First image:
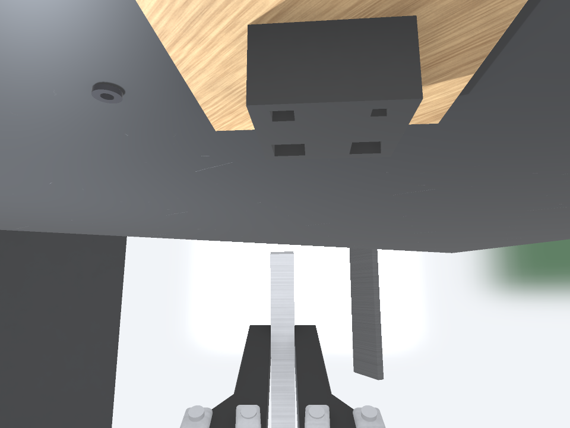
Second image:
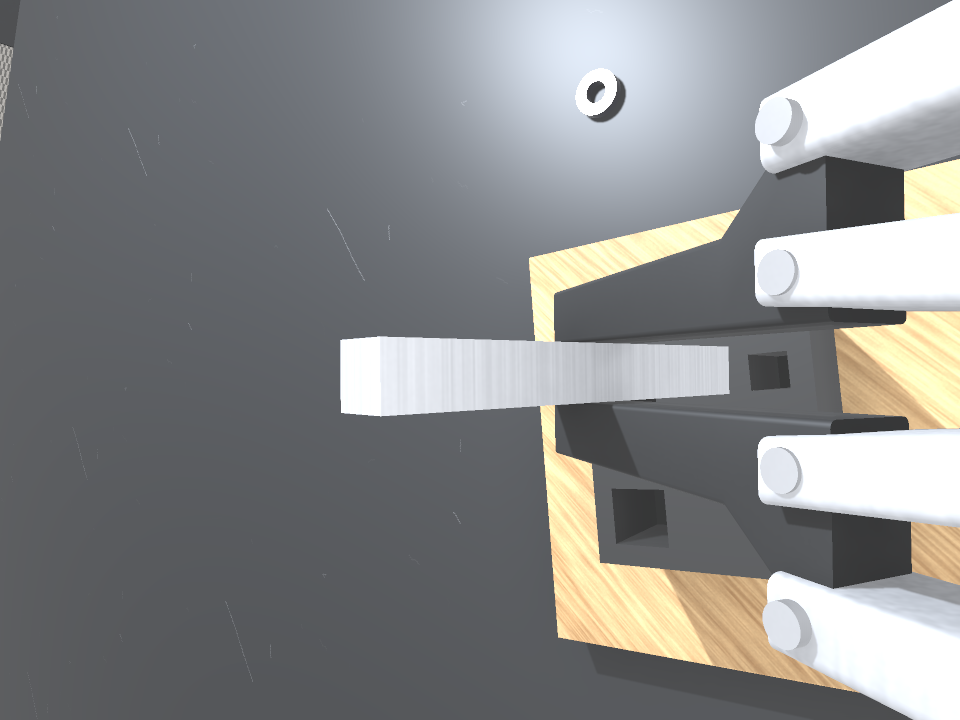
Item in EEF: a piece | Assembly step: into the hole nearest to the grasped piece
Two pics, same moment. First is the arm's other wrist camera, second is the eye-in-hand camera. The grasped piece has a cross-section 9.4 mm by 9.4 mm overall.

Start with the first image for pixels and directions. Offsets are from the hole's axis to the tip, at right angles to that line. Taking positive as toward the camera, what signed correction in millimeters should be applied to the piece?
-3 mm
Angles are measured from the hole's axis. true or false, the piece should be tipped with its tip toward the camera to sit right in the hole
false
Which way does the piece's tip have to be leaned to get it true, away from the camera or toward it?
Away
